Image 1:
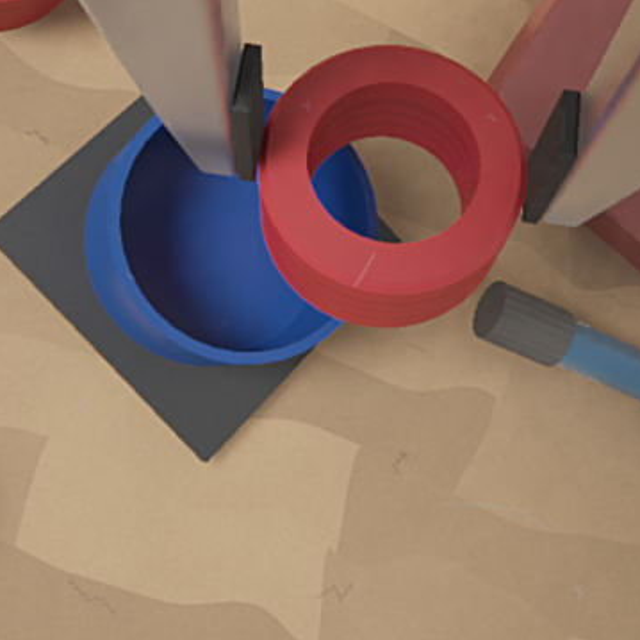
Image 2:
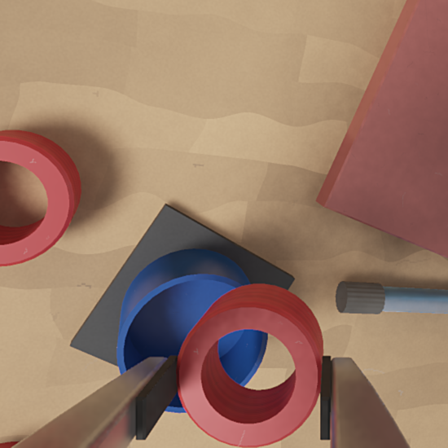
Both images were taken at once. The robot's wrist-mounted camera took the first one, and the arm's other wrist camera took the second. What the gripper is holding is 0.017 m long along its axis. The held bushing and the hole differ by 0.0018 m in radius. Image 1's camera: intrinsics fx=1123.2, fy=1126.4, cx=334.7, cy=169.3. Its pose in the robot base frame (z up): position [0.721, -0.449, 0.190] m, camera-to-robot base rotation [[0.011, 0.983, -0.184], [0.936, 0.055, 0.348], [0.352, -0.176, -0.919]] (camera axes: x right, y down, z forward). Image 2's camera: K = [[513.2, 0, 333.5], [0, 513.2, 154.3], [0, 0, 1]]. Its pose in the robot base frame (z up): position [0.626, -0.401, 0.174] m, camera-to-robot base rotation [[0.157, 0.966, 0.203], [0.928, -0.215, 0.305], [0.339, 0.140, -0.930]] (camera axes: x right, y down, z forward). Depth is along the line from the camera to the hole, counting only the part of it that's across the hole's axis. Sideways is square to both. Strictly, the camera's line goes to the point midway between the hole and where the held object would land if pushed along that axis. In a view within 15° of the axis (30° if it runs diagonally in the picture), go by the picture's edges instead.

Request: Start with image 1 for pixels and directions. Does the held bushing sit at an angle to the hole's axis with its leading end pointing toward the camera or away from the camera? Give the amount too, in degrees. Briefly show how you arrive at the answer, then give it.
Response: Leading end at (382, 208)
10 mm back along its center line: (389, 181)
If it were straight, that would be at (413, 197)
The difference has a component of 14.1 px toward the camera
At about 7.05 px/mm, that's 14.1 / 7.05 = 2.0 mm
Its rear end leans asin(2.0 / 10) = 12° that way, so its leading end points away from the camera
=> away, 12 degrees
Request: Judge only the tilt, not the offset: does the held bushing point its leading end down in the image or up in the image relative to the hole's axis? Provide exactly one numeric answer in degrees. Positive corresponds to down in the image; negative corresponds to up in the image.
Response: 18
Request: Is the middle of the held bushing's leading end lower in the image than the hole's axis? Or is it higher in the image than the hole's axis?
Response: lower
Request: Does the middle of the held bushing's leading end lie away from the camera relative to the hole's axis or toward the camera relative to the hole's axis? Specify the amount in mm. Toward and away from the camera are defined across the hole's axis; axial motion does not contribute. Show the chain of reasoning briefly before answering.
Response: Image 1: leading end at (382, 208), hole at (249, 221)
Image 2: leading end at (259, 348), hole at (196, 344)
Let g be the gap along the axis, d the offset away from image 1's camera, and s the offset downward in image 1
s ≈ 5.5 mm
In image 1 it looks 17.1 mm out along the axis: 0.31 g + 0.95 d - 0.05 s = 17.1
In image 2 it looks 5.1 mm out along the axis: 0.47 g - 0.39 d + 0.79 s = 5.1
Solving: g = 13.2 mm, d = 14.0 mm
=> away, 14.0 mm
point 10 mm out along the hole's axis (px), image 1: (270, 211)
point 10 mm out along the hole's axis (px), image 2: (199, 363)
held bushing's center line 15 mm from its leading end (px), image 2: (249, 372)
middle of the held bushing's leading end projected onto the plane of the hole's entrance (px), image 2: (249, 325)
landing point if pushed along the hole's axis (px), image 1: (347, 221)
